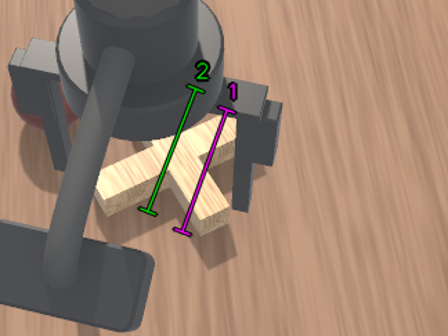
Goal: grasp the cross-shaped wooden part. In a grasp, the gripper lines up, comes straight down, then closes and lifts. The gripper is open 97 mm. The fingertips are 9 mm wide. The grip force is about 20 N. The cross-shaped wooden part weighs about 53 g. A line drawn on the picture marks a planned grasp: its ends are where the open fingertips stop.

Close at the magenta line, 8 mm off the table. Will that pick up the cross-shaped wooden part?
Yes
